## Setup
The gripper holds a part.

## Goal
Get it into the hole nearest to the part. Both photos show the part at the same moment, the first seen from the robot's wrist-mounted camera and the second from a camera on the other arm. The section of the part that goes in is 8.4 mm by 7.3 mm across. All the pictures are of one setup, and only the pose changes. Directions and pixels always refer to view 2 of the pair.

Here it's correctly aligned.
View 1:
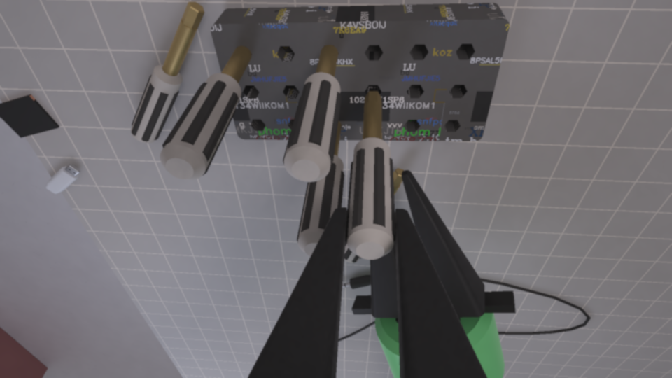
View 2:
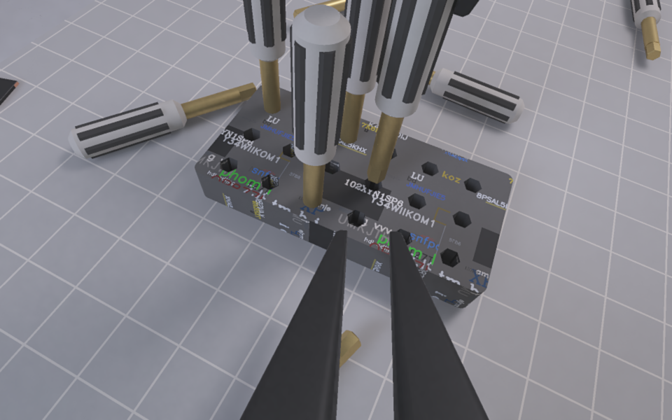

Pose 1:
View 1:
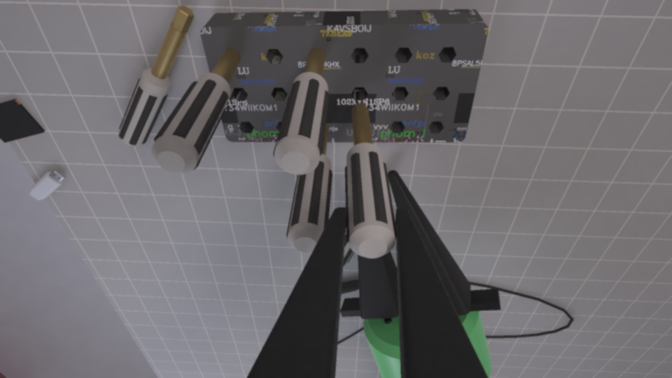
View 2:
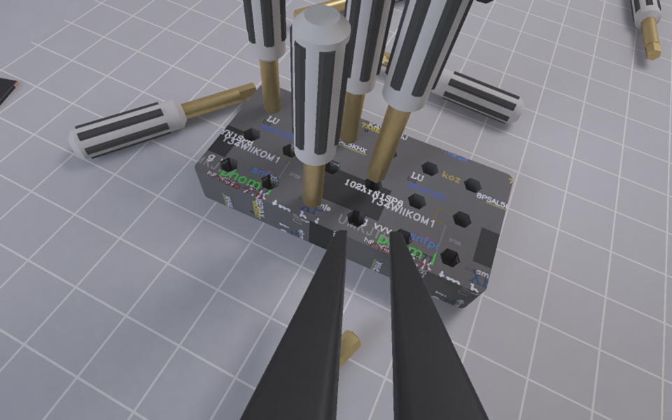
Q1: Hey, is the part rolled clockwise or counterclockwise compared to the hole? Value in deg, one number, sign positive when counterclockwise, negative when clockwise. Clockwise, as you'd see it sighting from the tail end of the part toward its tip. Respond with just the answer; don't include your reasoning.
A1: -2
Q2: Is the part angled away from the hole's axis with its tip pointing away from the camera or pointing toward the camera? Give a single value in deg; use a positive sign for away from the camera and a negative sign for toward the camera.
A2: -2
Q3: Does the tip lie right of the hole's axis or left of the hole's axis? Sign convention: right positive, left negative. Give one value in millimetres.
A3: -0.2
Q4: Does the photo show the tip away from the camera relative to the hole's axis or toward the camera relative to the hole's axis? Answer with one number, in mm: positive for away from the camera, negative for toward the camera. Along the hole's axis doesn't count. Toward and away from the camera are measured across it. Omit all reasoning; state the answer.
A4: -3.2

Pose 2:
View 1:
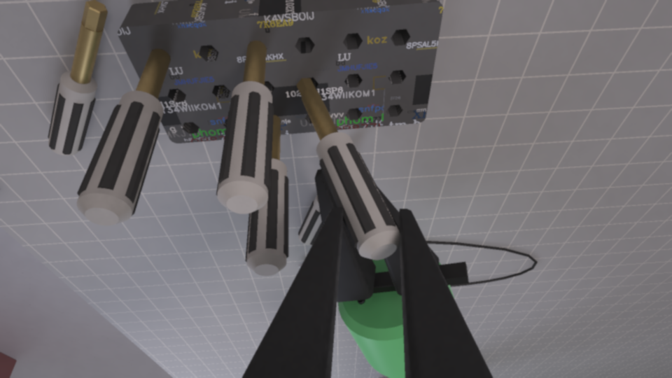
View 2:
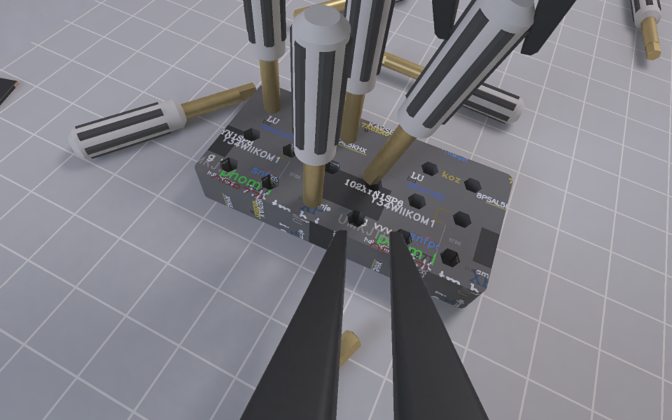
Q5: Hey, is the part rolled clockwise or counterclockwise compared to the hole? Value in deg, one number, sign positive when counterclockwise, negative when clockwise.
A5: -14
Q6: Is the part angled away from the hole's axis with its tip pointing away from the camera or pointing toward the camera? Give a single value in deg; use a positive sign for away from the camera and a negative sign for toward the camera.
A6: 3
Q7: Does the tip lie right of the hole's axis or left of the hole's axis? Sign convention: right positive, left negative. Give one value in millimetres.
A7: -2.0
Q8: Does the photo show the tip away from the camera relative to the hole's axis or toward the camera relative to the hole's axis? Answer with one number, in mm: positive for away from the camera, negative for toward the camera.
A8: 1.7

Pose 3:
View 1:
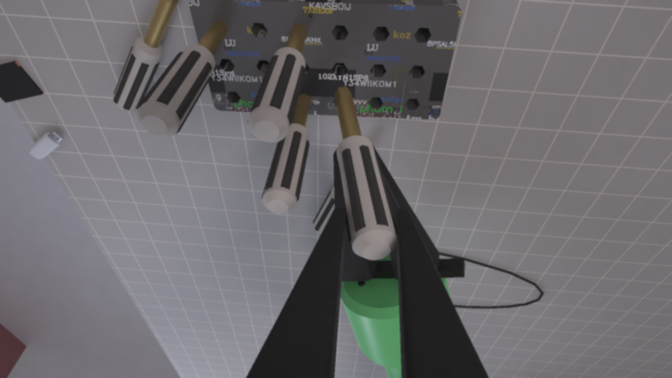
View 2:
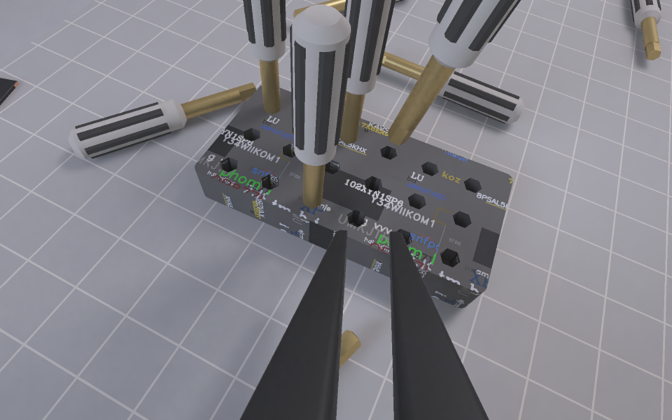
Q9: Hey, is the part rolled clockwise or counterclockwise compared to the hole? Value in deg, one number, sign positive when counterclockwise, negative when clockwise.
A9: 3
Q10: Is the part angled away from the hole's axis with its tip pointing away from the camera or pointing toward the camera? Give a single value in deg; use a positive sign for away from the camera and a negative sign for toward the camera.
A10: 2
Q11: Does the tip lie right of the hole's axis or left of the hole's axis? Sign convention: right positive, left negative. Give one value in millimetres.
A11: 3.8
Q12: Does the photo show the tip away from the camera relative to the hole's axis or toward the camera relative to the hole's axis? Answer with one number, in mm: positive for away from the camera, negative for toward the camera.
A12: 2.8

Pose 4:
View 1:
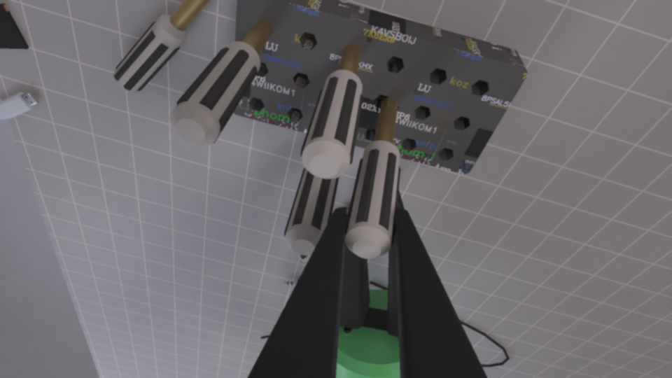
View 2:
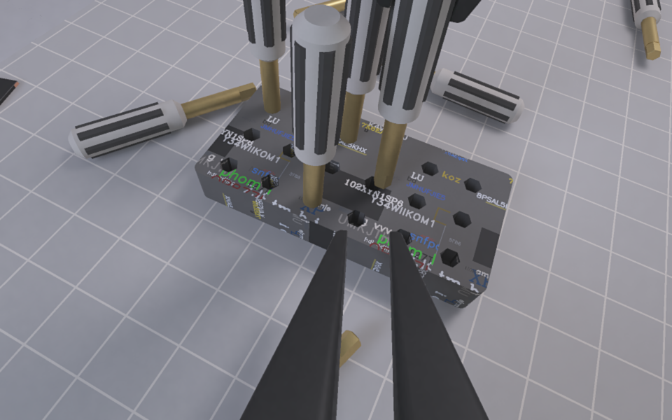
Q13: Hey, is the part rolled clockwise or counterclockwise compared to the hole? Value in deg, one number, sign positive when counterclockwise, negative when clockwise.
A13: -3
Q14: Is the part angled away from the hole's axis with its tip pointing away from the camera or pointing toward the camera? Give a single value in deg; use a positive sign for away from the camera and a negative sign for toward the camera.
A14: 0
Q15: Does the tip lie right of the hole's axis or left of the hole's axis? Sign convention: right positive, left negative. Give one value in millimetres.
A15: 3.6
